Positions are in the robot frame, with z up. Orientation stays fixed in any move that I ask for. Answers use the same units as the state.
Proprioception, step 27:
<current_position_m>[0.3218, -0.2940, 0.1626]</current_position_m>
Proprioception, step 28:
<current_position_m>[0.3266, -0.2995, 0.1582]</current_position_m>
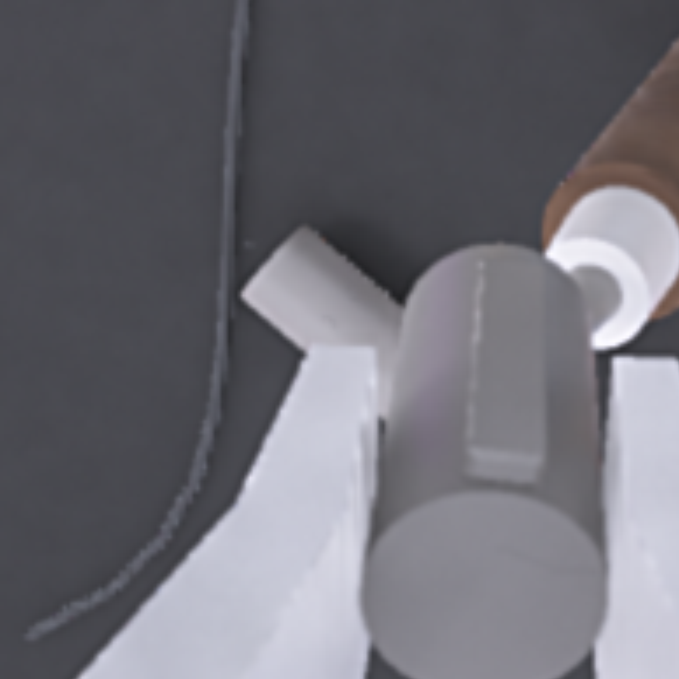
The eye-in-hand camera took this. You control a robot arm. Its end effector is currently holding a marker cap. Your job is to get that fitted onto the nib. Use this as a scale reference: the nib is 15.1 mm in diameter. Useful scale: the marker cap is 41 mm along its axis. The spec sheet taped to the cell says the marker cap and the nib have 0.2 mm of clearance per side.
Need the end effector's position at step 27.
[0.3218, -0.2940, 0.1626]

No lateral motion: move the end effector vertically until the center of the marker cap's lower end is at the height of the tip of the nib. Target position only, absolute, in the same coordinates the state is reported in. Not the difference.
[0.3266, -0.2995, 0.1349]

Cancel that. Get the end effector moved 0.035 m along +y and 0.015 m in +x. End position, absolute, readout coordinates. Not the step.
[0.3416, -0.2645, 0.1582]
